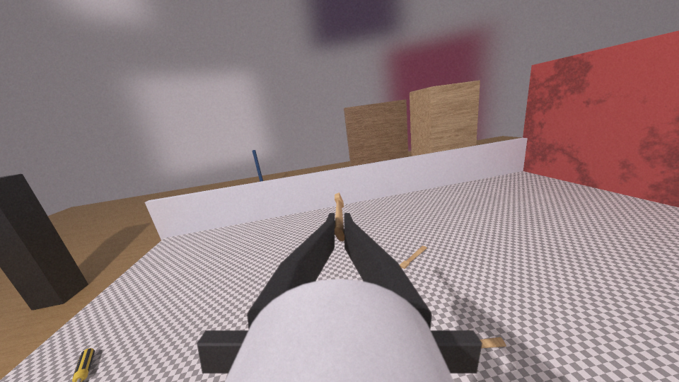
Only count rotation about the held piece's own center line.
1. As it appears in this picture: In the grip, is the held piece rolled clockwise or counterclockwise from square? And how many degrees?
23° counterclockwise

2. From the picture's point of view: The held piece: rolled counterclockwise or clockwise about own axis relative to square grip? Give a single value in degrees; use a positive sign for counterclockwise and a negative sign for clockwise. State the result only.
23

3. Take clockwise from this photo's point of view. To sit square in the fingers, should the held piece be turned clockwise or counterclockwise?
Clockwise

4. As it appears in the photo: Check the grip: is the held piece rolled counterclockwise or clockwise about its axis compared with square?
Counterclockwise
